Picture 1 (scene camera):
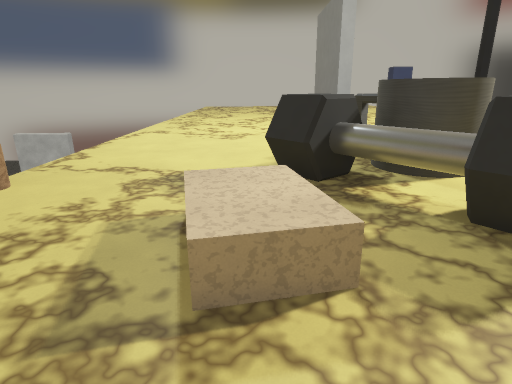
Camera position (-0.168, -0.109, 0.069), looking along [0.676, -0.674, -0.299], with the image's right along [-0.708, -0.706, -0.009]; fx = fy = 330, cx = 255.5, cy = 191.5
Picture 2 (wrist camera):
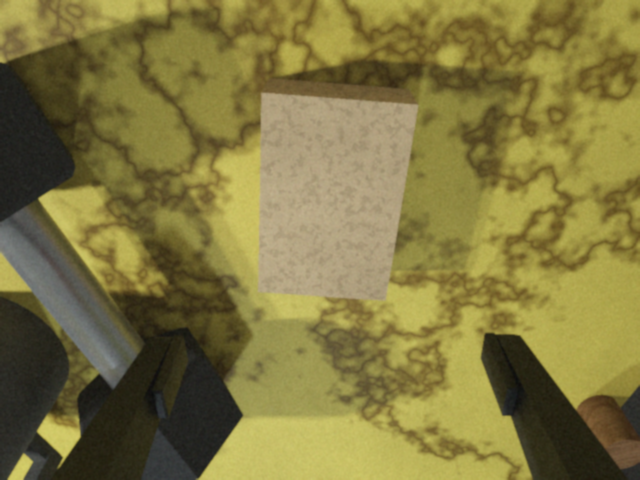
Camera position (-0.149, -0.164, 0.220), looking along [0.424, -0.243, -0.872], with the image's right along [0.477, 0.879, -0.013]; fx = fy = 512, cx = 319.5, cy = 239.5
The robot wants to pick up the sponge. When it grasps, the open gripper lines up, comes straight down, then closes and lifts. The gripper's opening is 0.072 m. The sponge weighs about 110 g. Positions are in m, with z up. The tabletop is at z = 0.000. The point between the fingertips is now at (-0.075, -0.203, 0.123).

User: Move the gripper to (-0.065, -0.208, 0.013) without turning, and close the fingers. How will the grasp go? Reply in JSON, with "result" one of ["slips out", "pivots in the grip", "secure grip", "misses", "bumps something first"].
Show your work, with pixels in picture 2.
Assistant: Open fingertips: (249, 200) and (411, 197)
Their height above the table: 0.013 m
Way in: clear.
The fingers overlap it by 0.012 m from their tips.
Width at the pads: 0.059 m
Once gripped, the pads press on it about 5° from head-on.
Weight: about 110 g
Center of mass: (330, 195), 0.002 m horizontally from the middle of where it's gripped
The pads can hold that.
Answer: {"result": "secure grip"}
